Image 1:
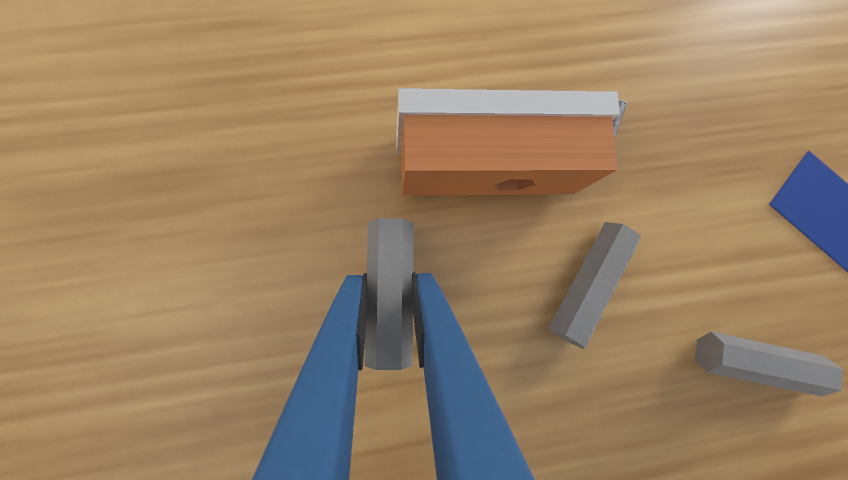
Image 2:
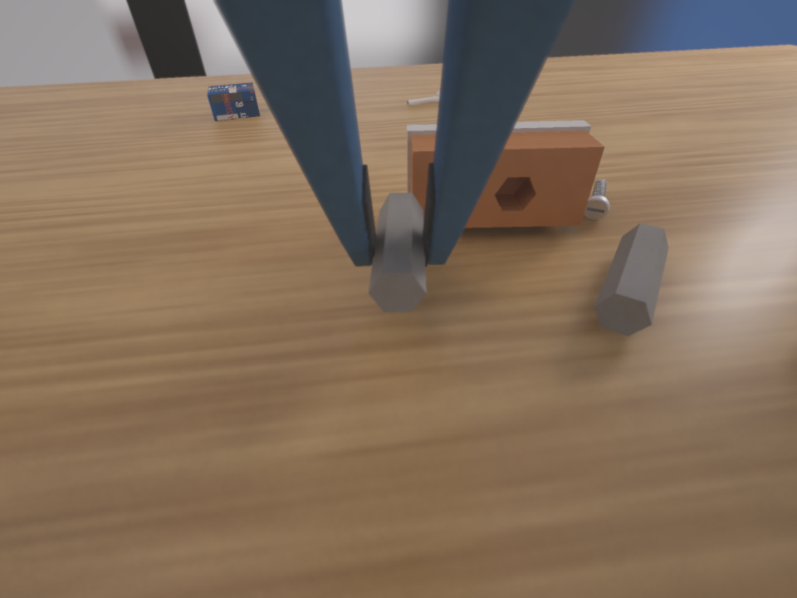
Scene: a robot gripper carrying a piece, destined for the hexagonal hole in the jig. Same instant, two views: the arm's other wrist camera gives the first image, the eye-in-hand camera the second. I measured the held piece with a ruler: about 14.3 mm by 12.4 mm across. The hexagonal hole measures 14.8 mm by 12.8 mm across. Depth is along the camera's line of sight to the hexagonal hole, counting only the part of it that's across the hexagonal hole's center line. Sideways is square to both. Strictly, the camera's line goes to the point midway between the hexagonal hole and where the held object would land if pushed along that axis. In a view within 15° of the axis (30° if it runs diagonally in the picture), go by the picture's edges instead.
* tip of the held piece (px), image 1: [391, 222]
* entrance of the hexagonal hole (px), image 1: [514, 185]
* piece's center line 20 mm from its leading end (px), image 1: [389, 286]
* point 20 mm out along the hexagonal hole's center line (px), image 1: [517, 245]
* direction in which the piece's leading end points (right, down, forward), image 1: [0.01, -0.99, 0.14]
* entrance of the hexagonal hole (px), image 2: [515, 194]
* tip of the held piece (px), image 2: [401, 210]
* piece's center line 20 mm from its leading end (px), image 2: [399, 242]
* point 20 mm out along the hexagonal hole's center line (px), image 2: [530, 222]
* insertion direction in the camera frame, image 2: [0.00, -0.64, 0.77]
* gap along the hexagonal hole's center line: 12 mm
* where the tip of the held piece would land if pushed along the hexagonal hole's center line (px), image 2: [400, 194]
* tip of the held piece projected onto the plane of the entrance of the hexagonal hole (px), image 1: [390, 185]

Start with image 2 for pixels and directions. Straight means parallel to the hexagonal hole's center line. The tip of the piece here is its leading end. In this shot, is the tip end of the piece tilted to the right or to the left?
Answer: It's tilted to the right.

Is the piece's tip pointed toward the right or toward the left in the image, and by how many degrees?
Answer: Toward the right, 2°

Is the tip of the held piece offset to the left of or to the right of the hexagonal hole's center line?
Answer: left

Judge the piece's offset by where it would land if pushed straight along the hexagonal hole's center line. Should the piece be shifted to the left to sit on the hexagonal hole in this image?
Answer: No

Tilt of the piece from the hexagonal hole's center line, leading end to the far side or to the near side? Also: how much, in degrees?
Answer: far side, 1°

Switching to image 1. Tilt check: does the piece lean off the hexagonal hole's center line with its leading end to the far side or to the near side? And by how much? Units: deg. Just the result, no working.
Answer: 0°
